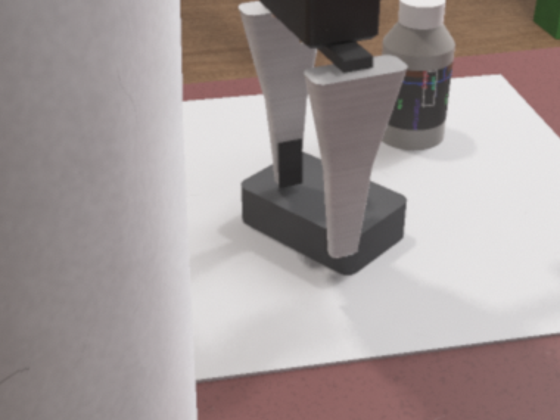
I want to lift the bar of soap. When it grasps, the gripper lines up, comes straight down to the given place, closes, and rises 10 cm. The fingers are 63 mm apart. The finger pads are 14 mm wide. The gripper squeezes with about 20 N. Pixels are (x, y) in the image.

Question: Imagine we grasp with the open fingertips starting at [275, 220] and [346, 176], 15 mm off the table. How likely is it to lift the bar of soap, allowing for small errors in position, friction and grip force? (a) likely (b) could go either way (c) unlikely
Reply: b
